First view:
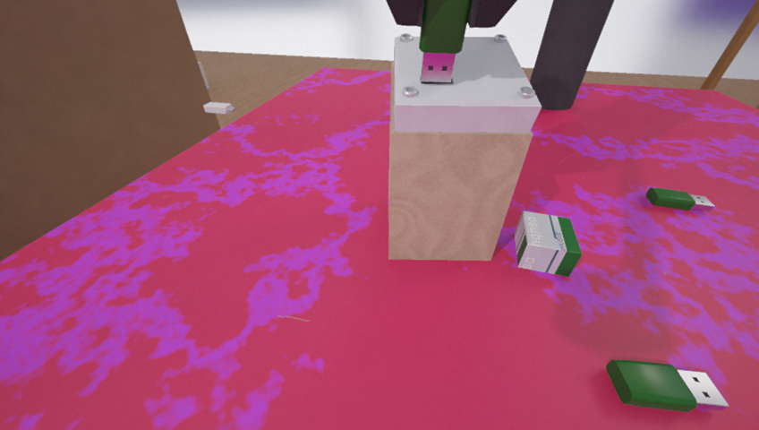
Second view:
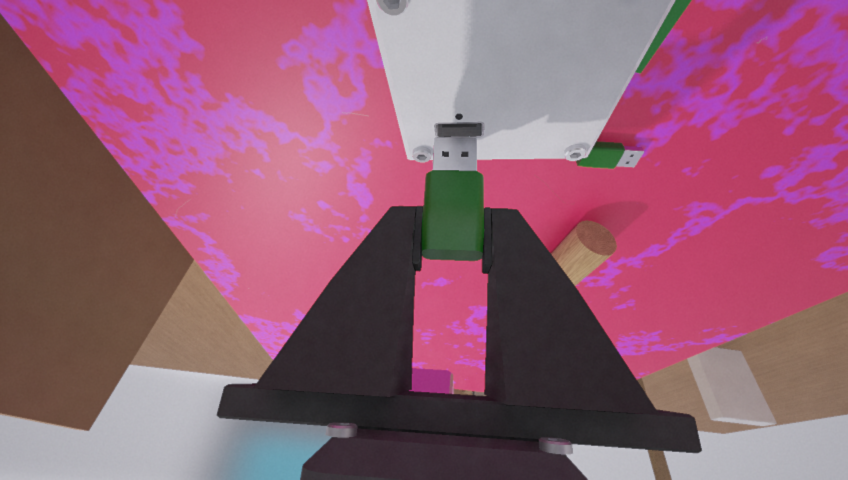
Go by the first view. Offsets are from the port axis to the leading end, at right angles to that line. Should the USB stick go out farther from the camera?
Yes
